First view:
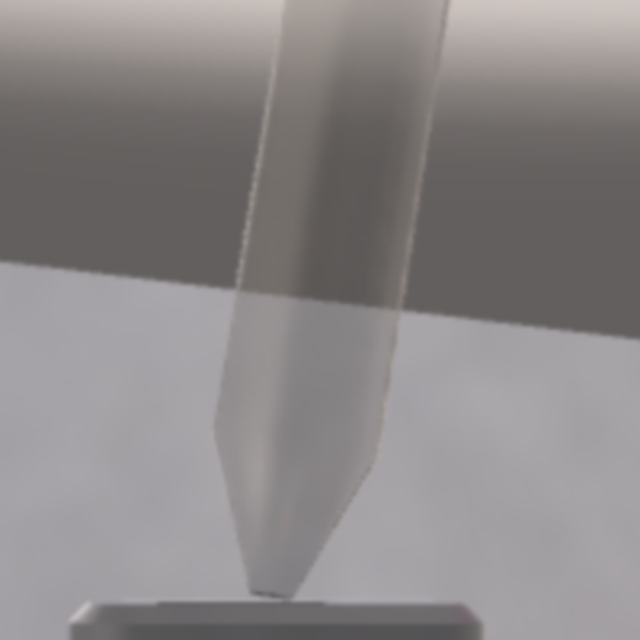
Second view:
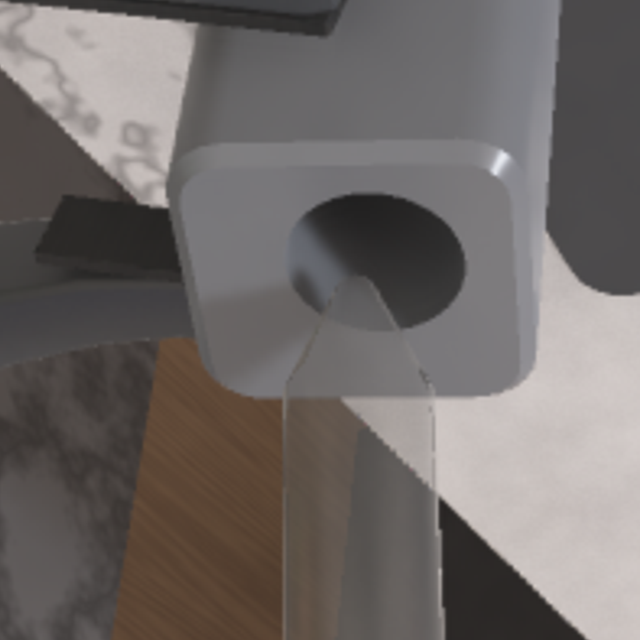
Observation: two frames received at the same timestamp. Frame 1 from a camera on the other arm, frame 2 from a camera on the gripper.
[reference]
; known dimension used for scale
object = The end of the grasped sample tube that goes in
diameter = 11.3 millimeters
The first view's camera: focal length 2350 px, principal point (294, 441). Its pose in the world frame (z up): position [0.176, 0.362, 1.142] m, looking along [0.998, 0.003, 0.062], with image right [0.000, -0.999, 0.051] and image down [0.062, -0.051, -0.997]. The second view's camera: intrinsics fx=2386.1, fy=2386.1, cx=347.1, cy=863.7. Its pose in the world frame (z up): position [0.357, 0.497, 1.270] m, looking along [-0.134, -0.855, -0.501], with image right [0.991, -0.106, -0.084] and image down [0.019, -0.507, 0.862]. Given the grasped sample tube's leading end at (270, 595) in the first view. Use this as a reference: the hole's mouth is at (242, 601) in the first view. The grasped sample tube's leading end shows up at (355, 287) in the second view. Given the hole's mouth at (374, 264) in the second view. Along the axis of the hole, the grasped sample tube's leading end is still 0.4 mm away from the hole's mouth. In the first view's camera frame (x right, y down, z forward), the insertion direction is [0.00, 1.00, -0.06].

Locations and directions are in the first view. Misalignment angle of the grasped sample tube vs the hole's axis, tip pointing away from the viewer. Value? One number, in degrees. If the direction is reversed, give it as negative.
-5

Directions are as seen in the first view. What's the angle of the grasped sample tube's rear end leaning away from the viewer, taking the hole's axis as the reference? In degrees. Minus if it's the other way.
5

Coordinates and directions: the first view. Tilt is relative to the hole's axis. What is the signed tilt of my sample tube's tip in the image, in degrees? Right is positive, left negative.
-9°

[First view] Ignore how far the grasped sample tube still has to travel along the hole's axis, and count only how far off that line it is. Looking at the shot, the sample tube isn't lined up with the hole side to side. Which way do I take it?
Left

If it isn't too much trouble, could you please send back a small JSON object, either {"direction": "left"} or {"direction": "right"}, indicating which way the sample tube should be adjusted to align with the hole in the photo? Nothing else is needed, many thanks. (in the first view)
{"direction": "left"}

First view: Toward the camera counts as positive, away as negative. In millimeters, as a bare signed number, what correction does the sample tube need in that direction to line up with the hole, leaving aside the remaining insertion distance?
-1.7
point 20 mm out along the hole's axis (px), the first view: (242, 305)
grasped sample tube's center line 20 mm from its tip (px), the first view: (317, 305)
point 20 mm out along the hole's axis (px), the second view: (350, 460)
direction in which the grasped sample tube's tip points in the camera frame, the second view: [-0.02, -0.91, 0.42]
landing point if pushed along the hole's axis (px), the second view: (355, 283)
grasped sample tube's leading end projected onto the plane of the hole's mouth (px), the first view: (270, 602)
